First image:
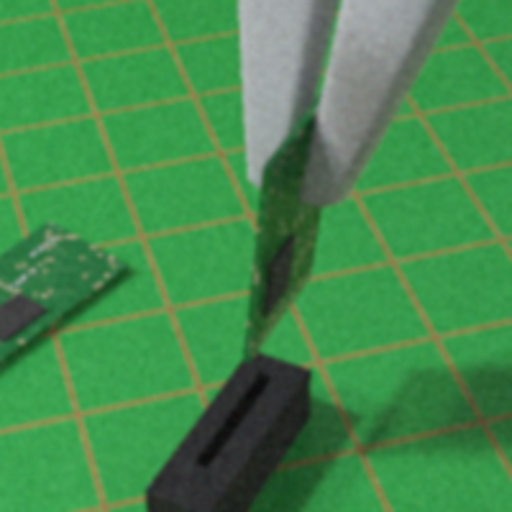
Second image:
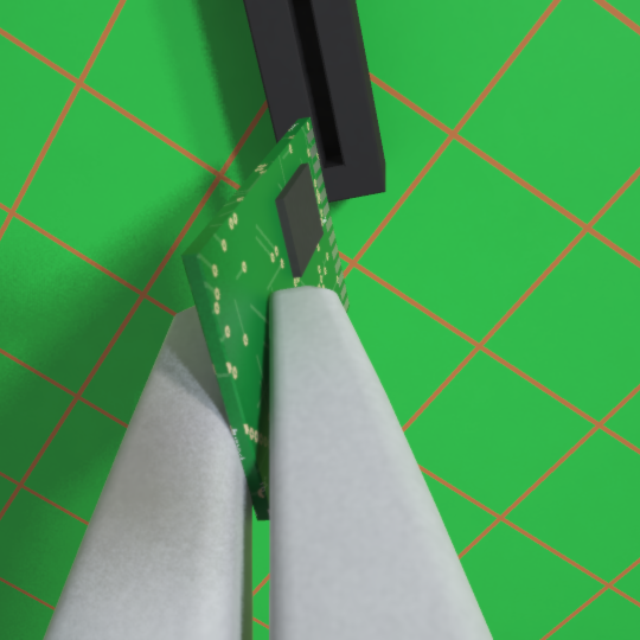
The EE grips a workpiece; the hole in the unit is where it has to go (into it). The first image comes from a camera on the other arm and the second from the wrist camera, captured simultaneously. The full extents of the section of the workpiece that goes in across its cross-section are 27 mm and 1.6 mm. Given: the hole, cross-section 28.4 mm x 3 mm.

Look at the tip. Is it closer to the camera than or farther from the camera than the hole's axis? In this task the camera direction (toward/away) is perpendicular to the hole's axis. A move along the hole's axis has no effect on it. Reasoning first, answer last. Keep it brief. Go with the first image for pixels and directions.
Tip at (277, 318), hole at (235, 417)
Gap along the axis ≈ 13.2 mm
Pushed straight in, it lands at (277, 366)
Its miss has a component of 50.9 px farther from the camera
Scale that way ≈ 3.5 px/mm
Offset = 50.9 / 3.5 = 14.5 mm
Answer: farther
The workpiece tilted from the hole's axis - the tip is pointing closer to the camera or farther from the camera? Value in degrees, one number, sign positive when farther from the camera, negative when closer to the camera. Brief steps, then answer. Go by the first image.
If it were straight, the workpiece would be seen about 48° from end-on
It's seen about 44° from end-on
Its rear end leans 48 - 44 = 4° closer to the camera, so its tip points farther from the camera
Answer: 4
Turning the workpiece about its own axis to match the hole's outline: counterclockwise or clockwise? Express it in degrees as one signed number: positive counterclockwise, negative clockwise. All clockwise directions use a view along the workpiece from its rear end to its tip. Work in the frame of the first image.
0
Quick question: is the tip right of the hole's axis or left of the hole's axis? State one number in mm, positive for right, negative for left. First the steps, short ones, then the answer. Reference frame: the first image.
Tip at (277, 318), hole at (235, 417)
Gap along the axis ≈ 13.2 mm
Pushed straight in, it lands at (277, 366)
Its miss has a component of 42.8 px right
Scale that way ≈ 4.94 px/mm
Offset = 42.8 / 4.94 = 8.7 mm
Answer: 8.7
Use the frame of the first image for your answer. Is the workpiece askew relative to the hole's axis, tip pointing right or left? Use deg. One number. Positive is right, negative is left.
-5
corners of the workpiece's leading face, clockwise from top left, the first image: (304, 275), (311, 278), (249, 363), (242, 360)
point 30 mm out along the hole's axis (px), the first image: (232, 303)
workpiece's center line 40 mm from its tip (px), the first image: (298, 157)
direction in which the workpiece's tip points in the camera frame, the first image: [-0.04, 0.58, 0.81]
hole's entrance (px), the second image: (313, 70)
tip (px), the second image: (325, 215)
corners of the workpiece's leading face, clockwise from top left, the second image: (298, 118), (310, 116), (350, 305), (339, 306)
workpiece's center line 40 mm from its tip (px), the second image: (251, 356)
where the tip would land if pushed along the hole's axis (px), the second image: (331, 185)
